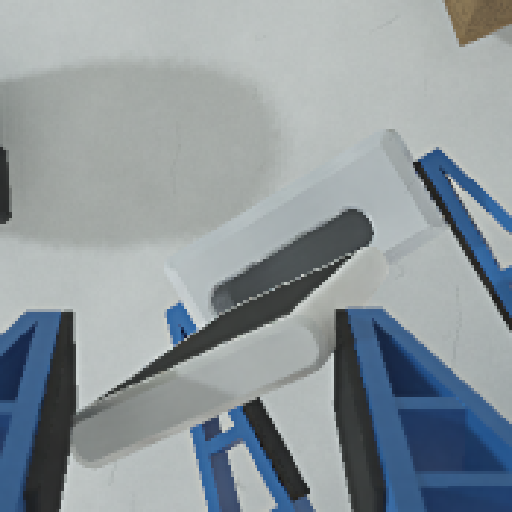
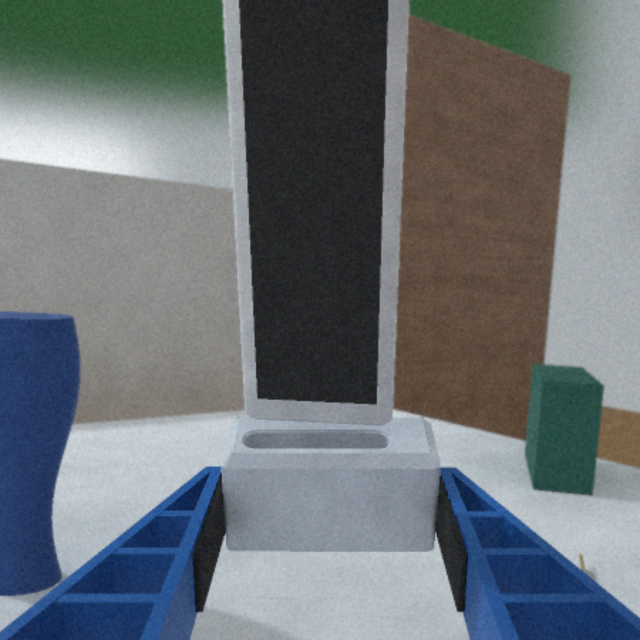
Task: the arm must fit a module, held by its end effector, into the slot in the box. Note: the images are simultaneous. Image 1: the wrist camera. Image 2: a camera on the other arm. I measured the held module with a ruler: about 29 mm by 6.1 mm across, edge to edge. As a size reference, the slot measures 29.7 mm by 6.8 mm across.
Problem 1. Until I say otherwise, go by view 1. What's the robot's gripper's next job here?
Turn the module 6 degrees anticlockwise, as seen from its rear end. Move the module 3 mm to the left and 4 mm toward the top of the picture. Then slide it straight in.

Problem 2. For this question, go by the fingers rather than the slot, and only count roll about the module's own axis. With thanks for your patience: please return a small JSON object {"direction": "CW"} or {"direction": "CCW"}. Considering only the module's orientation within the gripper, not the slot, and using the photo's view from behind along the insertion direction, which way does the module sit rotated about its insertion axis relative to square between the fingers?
{"direction": "CCW"}

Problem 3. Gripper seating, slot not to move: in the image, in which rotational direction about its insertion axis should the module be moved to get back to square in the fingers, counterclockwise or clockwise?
Clockwise

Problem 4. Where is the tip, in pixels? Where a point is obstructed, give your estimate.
(303, 296)

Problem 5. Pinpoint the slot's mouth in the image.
(291, 267)

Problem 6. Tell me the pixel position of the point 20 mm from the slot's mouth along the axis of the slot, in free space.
(275, 279)

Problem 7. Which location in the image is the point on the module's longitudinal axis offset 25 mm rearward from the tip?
(282, 314)

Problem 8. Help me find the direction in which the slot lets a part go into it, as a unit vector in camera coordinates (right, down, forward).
[0.16, -0.03, 0.99]

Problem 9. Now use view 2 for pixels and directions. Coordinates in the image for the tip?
(318, 417)

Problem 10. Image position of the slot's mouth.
(316, 438)

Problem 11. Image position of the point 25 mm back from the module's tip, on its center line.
(317, 296)

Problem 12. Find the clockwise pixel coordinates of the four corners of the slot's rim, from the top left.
(246, 430), (387, 431), (389, 447), (243, 447)

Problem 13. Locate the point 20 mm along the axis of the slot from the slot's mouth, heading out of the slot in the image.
(316, 350)

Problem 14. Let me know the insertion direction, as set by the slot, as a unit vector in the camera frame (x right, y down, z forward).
[-0.01, 0.90, 0.44]

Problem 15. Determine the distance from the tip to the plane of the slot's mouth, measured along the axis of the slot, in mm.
8 mm

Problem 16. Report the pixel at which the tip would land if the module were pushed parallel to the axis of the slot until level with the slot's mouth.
(318, 450)

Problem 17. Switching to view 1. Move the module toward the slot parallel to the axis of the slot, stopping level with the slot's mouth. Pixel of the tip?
(308, 291)

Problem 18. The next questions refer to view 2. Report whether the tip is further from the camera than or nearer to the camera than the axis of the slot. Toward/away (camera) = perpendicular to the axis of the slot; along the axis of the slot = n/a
nearer

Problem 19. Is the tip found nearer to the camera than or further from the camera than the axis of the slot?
nearer
